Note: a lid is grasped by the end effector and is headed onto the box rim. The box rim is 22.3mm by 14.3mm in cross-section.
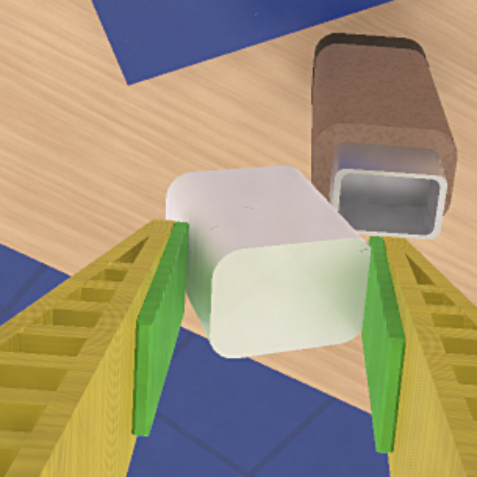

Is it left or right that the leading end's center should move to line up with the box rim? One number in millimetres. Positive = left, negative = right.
-30

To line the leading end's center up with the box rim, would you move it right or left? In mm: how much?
Right, 30 mm

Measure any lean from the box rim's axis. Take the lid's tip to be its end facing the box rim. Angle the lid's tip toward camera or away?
toward

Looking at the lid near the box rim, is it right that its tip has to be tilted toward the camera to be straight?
Yes

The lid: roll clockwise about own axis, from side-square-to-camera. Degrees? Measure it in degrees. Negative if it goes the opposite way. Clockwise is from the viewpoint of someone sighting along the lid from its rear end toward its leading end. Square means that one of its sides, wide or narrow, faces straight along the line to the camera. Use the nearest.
+34

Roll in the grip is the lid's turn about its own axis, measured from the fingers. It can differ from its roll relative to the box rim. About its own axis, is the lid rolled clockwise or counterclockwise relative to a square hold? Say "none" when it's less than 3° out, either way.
none
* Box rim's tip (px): (388, 204)
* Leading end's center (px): (236, 215)
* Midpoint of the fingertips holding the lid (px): (275, 274)
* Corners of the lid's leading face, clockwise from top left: (166, 173), (306, 163), (299, 254), (164, 268)
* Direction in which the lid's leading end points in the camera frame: [-0.35, -0.33, 0.88]
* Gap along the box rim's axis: 5 mm
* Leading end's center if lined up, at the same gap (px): (390, 216)
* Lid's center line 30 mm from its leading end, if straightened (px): (221, 299)
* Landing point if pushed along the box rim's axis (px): (238, 203)
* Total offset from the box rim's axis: 30 mm
